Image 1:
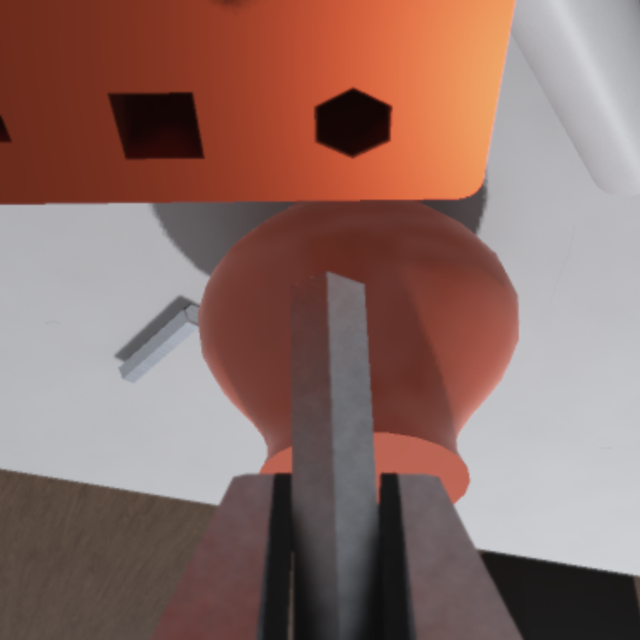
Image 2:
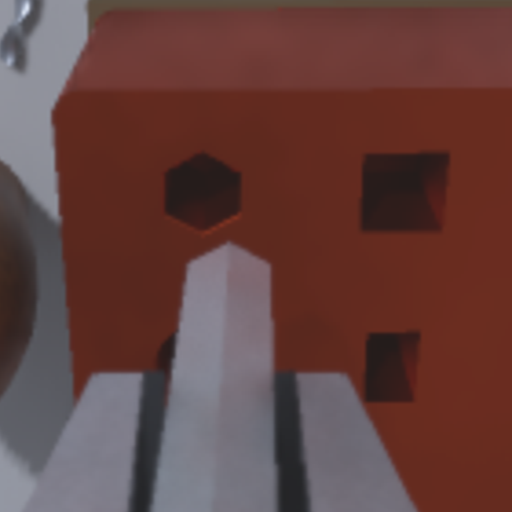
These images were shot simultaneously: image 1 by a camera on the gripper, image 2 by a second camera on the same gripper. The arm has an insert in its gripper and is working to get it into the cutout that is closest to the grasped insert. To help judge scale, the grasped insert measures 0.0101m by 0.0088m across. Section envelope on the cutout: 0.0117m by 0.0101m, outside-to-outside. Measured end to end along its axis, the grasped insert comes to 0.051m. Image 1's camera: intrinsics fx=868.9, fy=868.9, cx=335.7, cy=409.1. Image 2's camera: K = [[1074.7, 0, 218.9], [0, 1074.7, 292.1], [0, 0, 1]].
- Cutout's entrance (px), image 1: x=353, y=124
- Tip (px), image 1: x=327, y=293
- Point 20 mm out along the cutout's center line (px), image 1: x=356, y=231
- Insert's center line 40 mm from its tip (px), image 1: x=338, y=617
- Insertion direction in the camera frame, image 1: [-0.01, -0.85, 0.53]
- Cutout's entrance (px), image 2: x=202, y=194
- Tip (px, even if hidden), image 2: x=229, y=282
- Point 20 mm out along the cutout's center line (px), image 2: x=197, y=256
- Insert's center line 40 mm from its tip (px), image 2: x=216, y=500
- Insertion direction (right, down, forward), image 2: [0.01, -0.45, 0.89]
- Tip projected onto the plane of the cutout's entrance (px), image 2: x=229, y=187
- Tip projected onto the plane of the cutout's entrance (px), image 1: x=326, y=130

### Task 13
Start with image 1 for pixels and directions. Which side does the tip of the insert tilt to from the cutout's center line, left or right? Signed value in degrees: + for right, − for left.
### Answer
-1

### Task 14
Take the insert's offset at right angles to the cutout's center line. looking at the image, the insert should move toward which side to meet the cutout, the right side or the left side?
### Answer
the right side

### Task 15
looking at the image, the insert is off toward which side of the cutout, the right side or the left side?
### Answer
the left side

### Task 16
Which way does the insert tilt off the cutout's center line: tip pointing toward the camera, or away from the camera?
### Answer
Toward

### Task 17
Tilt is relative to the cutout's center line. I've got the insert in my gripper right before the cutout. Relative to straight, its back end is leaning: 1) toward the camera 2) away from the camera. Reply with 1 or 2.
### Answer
2

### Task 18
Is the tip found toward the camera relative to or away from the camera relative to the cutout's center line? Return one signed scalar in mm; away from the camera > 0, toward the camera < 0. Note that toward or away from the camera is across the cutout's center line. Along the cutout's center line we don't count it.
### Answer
0.9

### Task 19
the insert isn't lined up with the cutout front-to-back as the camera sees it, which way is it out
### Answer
back, away from the camera
